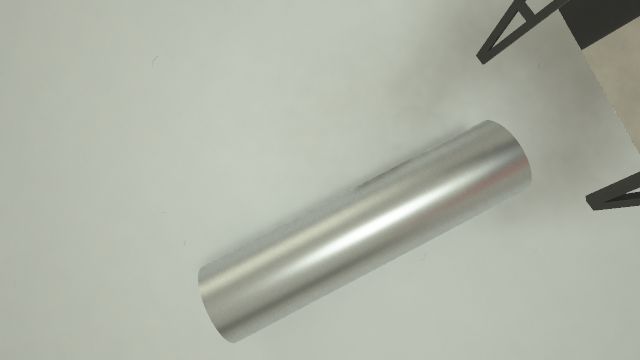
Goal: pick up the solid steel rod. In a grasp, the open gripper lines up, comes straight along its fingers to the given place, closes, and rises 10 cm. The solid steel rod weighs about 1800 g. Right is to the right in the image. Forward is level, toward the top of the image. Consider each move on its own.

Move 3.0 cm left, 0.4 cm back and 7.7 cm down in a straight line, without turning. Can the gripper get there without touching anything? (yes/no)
no

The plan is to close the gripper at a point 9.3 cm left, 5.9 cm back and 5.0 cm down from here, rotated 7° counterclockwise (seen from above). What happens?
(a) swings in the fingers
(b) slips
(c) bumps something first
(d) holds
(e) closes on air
b

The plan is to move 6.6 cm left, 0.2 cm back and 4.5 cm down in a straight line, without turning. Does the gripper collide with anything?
Yes.

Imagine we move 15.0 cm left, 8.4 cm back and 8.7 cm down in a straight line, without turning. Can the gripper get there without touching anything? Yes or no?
No
